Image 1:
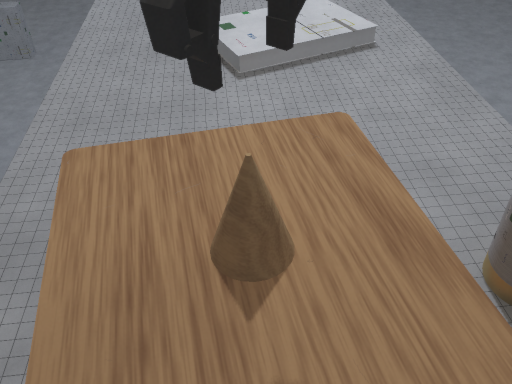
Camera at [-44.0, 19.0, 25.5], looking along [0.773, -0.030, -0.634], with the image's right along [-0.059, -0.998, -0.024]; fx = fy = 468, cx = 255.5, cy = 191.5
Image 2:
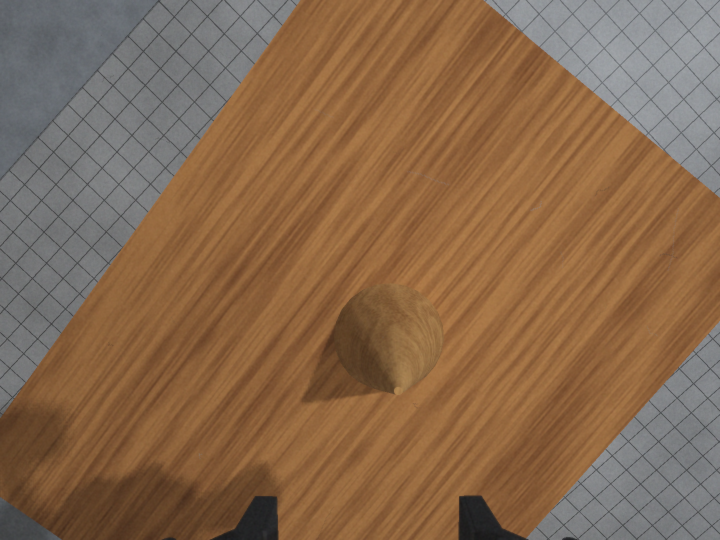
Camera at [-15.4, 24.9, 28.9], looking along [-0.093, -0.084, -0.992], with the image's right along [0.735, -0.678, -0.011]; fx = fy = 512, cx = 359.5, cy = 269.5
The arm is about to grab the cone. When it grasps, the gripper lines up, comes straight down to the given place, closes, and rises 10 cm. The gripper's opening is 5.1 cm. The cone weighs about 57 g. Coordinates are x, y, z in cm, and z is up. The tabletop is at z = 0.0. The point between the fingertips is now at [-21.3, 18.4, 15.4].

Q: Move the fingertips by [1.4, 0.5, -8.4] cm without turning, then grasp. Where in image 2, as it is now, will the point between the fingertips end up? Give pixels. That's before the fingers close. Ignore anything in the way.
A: [381, 376]

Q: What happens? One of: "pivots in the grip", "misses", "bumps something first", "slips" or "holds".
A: holds

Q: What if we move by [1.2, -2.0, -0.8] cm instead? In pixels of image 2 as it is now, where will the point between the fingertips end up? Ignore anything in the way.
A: [442, 526]

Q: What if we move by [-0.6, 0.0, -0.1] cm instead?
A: [351, 530]

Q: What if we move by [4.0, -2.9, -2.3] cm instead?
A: [518, 460]

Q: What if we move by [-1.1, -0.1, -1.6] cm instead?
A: [344, 513]

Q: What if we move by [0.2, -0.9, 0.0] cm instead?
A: [396, 536]
